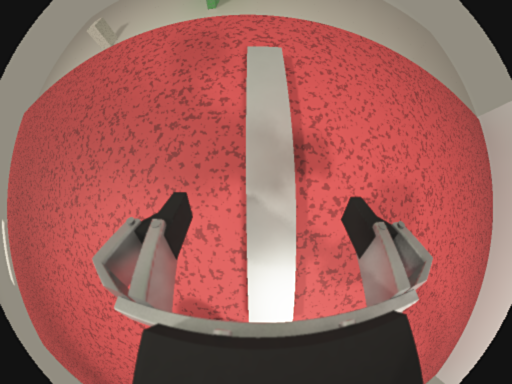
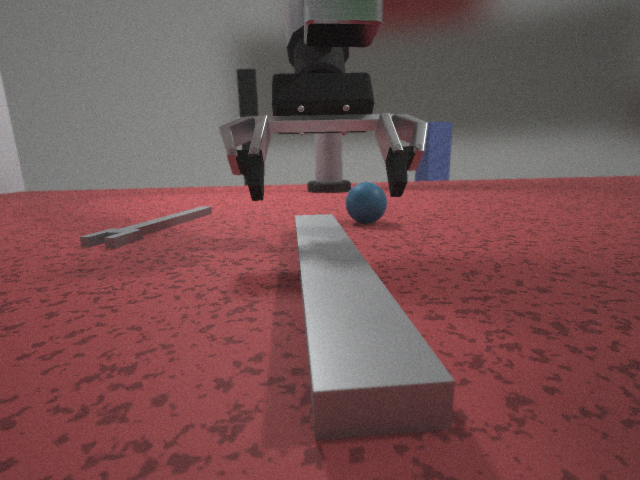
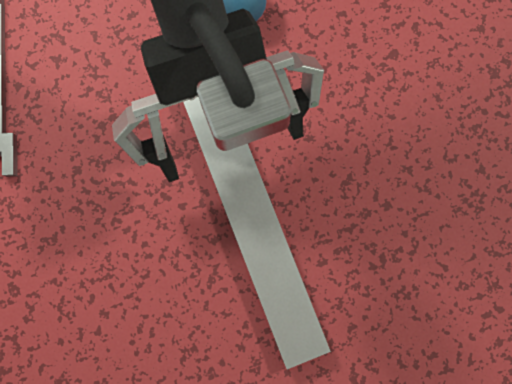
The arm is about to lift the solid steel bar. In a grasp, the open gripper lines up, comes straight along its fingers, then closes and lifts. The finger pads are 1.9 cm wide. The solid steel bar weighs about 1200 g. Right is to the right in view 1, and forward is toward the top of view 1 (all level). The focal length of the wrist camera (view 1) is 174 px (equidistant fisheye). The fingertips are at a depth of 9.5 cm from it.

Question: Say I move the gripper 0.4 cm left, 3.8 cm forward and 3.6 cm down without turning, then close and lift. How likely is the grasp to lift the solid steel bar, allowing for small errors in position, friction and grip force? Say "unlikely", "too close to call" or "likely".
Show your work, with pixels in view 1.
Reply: Open fingertips: [203, 158] and [316, 161]
Their height above the table: 1.3 cm
Way in: clear.
The fingers overlap it by 1.1 cm from their tips.
Width at the pads: 3.7 cm
Once gripped, the pads press on it head-on.
Weight: about 1200 g
Center of mass: [269, 167]
The pads can hold that.
Answer: likely

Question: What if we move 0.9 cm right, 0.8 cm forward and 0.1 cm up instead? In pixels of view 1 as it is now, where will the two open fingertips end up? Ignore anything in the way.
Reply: [205, 192] and [357, 195]

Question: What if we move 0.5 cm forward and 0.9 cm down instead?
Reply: [195, 197] and [338, 200]

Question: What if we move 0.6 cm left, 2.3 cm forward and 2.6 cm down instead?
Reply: [195, 174] and [320, 178]

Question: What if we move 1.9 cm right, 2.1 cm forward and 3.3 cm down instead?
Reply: [229, 178] and [343, 182]

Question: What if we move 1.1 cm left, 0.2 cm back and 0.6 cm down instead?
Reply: [177, 208] and [326, 212]

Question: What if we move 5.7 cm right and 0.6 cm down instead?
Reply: [288, 206] and [399, 205]

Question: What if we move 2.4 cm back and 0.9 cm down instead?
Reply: [195, 243] and [337, 244]

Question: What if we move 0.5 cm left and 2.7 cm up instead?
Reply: [158, 204] and [363, 209]
